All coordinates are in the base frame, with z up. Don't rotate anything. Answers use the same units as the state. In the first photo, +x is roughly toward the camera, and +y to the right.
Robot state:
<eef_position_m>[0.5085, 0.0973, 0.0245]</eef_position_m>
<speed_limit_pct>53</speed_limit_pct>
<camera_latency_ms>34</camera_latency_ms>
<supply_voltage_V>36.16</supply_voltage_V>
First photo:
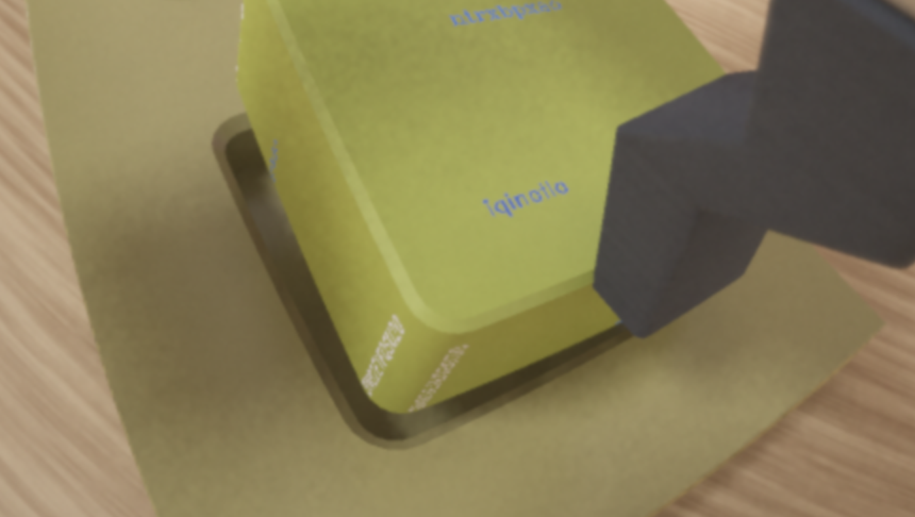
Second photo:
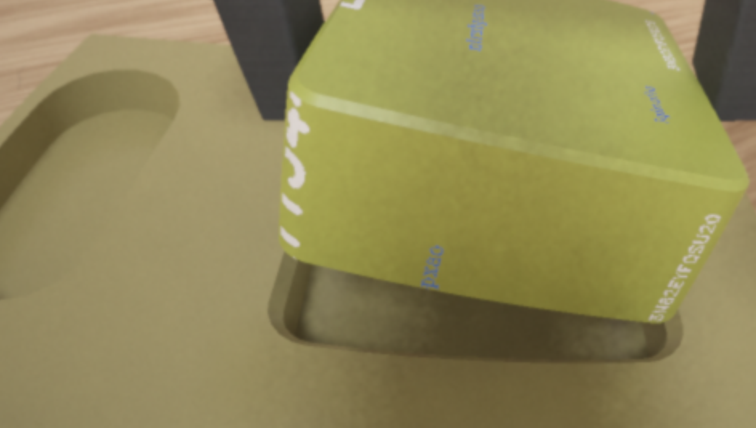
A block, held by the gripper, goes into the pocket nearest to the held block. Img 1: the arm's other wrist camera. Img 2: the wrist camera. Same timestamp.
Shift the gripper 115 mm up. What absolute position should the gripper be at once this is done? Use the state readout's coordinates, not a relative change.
[0.5085, 0.0973, 0.1395]
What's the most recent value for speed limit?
53%
